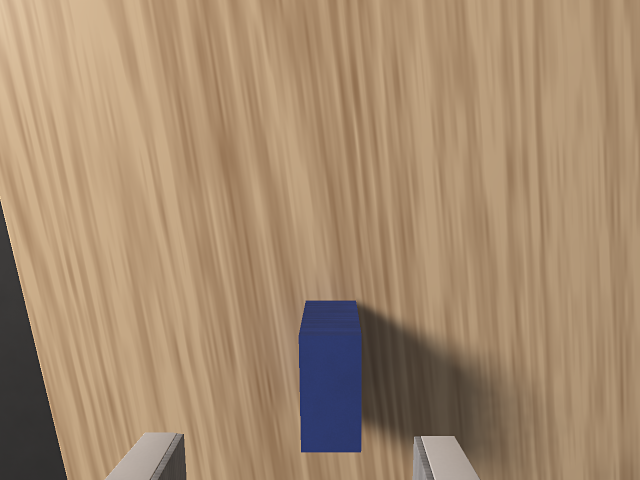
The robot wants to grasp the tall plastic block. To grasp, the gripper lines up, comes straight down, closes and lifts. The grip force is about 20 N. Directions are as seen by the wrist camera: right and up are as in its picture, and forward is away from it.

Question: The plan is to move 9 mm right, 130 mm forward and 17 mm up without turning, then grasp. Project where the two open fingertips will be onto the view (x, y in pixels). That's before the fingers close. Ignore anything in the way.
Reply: (269, 324) and (382, 324)

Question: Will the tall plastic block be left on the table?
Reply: No
